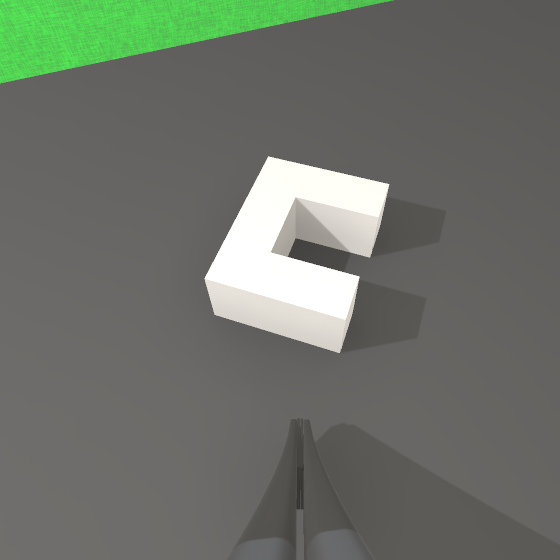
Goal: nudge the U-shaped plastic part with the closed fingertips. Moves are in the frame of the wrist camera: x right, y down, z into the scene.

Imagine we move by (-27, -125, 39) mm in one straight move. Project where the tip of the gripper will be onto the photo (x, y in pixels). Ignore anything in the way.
(236, 138)

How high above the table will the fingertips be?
47 mm

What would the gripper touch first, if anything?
The U-shaped plastic part
